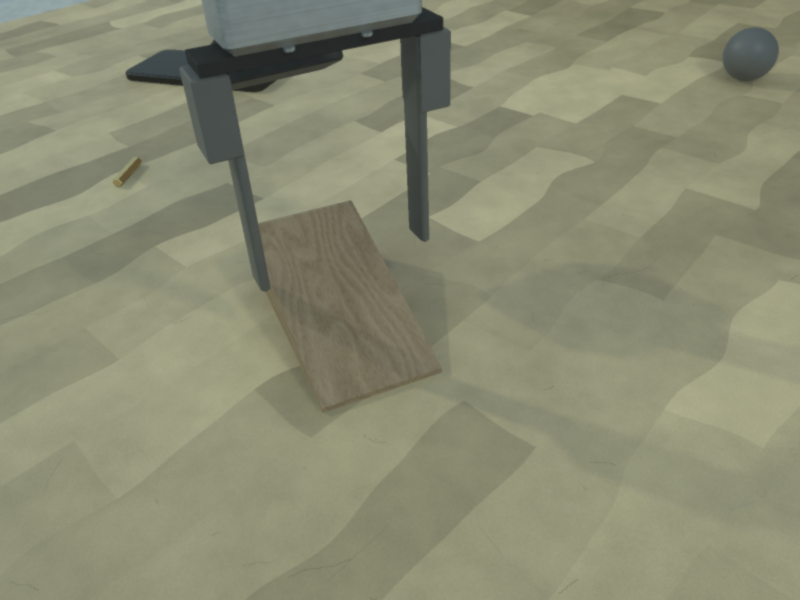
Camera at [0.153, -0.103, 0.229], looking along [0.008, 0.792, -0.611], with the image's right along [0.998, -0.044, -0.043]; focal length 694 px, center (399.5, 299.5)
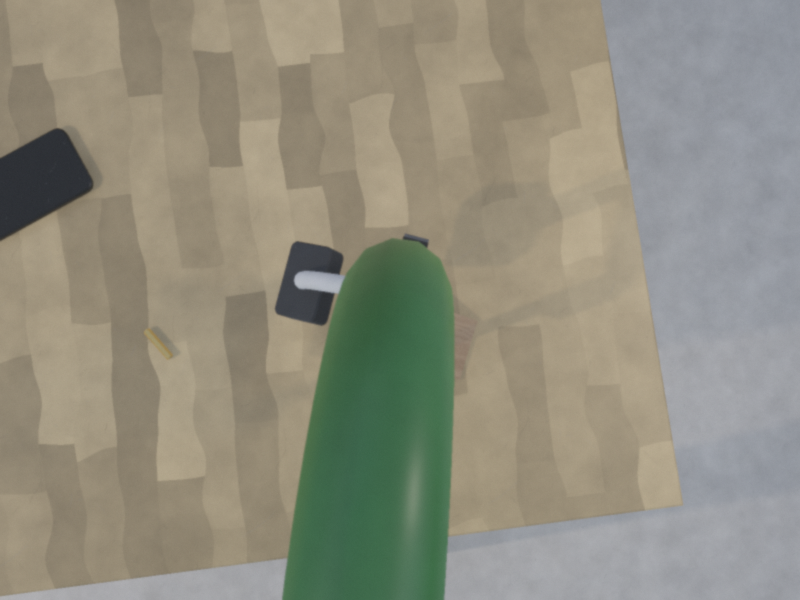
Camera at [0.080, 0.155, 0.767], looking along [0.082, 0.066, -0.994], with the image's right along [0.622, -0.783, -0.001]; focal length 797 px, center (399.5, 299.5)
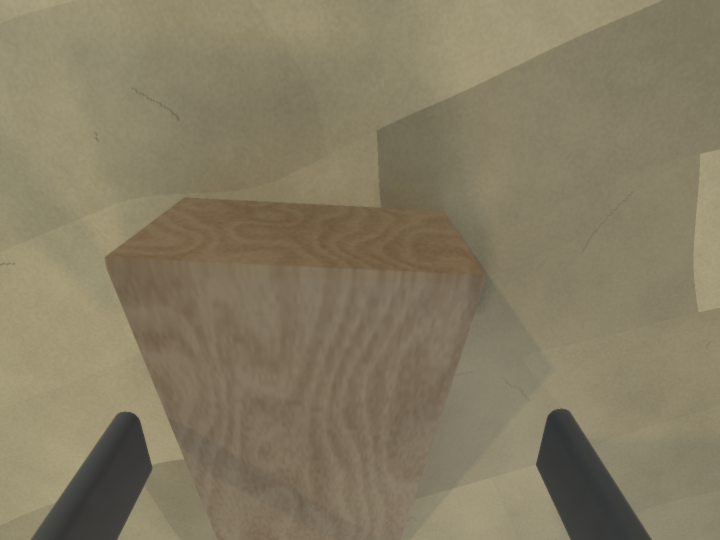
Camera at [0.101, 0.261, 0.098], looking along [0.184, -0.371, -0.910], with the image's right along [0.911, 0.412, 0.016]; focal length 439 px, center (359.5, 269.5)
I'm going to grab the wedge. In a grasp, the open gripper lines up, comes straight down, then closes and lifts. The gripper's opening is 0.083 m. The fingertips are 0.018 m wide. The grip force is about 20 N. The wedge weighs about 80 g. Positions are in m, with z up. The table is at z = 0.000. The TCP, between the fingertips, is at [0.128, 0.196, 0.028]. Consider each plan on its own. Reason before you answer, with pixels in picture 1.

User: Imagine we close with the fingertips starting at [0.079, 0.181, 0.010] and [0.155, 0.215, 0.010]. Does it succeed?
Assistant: Open fingertips: [251, 308] and [395, 262]
Their height above the table: 0.010 m
Way in: clear.
The fingers overlap it by 0.018 m from their tips.
Width at the pads: 0.059 m
Once gripped, the pads press on it head-on.
Weight: about 80 g
Center of mass: [329, 286], 0.005 m horizontally from the middle of where it's gripped
The pads can hold that.
Answer: Yes

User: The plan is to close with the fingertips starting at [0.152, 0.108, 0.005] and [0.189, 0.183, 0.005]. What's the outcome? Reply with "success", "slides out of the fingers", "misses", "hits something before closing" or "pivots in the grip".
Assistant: Open fingertips: [399, 410] and [462, 301]
Their height above the table: 0.005 m
Way in: clear.
The fingers overlap it by 0.004 m from their tips.
They meet a corner or a slope.
That's too steep for friction to hold.
Answer: slides out of the fingers

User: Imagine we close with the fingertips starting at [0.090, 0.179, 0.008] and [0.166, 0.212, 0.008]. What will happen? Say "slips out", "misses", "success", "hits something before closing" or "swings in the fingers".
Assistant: Open fingertips: [273, 313] and [416, 266]
Their height above the table: 0.008 m
Way in: clear.
The fingers overlap it by 0.019 m from their tips.
Width at the pads: 0.059 m
Once gripped, the pads press on it head-on.
Weight: about 80 g
Center of mass: [329, 286], 0.002 m horizontally from the middle of where it's gripped
The pads can hold that.
Answer: success
